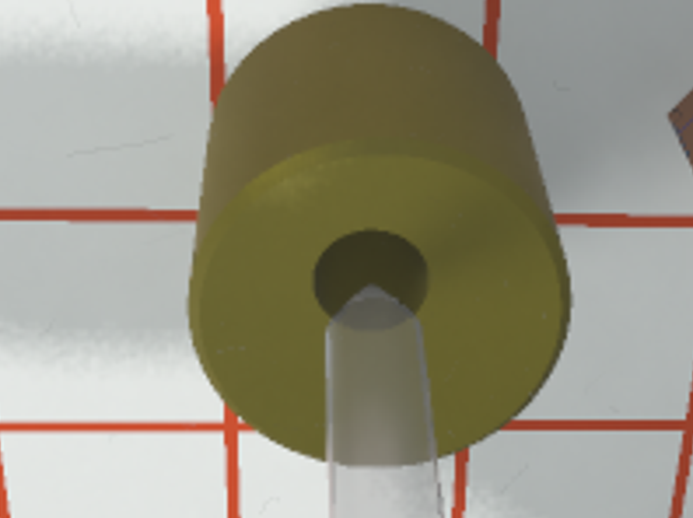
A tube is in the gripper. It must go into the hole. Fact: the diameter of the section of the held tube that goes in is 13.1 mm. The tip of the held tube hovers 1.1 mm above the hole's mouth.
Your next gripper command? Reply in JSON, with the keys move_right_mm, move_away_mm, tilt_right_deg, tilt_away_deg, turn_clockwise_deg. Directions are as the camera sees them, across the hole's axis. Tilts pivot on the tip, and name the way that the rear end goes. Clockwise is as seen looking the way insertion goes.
{"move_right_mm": 0.1, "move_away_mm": -1.6, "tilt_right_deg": 0, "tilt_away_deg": 0, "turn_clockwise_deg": 0}
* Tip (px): [371, 295]
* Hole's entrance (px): [371, 281]
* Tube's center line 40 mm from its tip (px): [382, 464]
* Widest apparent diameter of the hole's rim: 117 px
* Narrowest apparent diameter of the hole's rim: 101 px
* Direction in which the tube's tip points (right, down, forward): [-0.08, -0.57, 0.82]
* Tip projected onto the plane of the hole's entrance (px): [371, 291]
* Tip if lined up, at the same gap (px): [371, 285]
